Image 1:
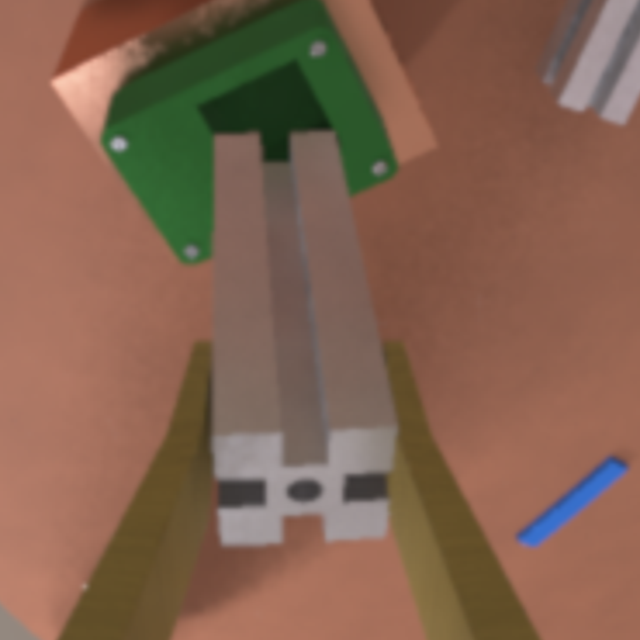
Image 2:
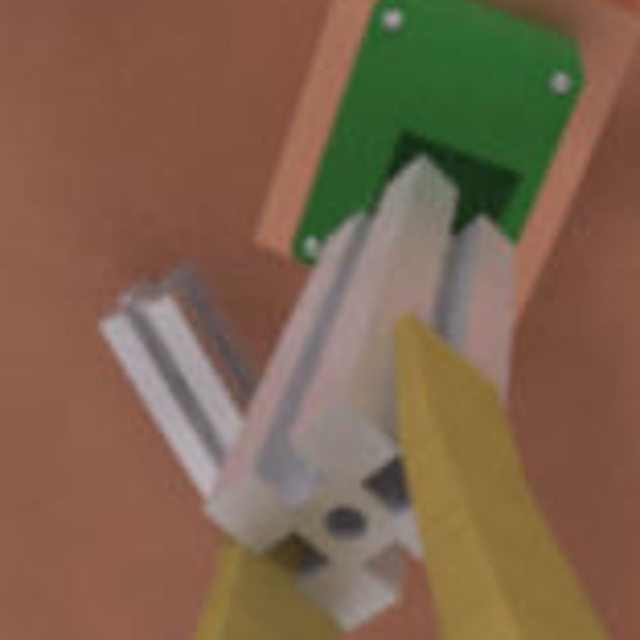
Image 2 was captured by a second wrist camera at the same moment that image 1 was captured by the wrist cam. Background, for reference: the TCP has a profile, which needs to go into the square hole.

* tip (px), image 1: (275, 184)
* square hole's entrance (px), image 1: (270, 127)
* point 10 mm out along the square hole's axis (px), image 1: (272, 144)
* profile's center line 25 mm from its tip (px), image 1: (280, 239)
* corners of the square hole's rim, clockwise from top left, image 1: (195, 106), (296, 58), (343, 147), (246, 190)
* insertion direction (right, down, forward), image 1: [-0.07, -0.47, 0.88]
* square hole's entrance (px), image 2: (440, 208)
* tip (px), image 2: (421, 244)
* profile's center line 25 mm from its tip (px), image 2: (408, 292)
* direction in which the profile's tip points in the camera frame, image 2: [0.15, -0.29, 0.95]
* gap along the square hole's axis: 26.9 mm
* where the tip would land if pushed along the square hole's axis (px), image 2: (433, 201)
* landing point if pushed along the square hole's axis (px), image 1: (271, 135)

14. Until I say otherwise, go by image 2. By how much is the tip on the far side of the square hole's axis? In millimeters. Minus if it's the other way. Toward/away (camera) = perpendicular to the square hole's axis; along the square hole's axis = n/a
-1.3

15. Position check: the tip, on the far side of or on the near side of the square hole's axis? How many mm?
1.3 mm to the near side

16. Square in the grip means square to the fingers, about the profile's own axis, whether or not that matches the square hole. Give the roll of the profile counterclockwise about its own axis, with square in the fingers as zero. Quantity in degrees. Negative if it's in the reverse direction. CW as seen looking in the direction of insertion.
0

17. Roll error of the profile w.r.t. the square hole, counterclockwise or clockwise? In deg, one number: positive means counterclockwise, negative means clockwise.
-26

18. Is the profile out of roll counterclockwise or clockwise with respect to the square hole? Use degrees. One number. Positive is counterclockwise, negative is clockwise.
-26
